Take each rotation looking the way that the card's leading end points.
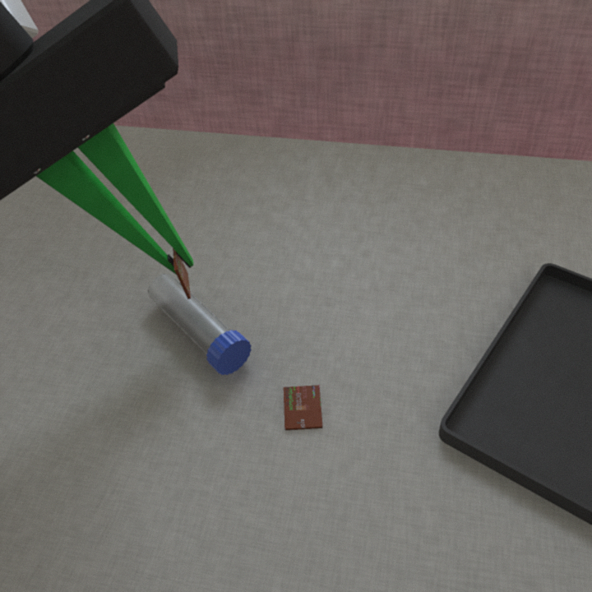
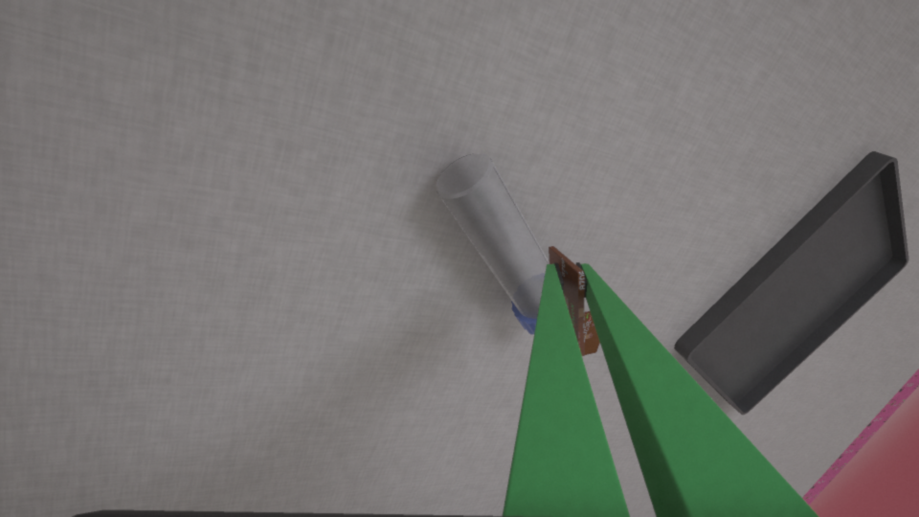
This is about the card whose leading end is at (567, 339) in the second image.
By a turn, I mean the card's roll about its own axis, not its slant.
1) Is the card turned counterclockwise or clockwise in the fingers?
Counterclockwise
